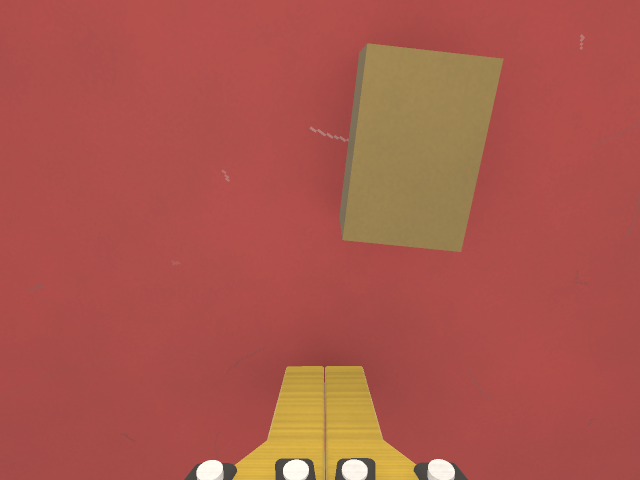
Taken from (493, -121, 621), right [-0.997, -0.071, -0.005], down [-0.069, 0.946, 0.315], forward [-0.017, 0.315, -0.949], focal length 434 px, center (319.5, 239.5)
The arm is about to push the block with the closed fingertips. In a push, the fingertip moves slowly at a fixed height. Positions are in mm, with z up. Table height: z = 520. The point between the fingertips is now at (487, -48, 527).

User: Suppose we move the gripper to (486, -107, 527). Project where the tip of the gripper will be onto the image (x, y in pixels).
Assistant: (351, 166)

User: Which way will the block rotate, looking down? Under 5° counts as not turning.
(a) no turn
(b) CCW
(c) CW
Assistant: c

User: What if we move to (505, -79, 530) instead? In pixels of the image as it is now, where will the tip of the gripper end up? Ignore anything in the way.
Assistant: (257, 283)

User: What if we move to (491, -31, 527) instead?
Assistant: (305, 444)

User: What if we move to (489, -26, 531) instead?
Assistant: (311, 470)
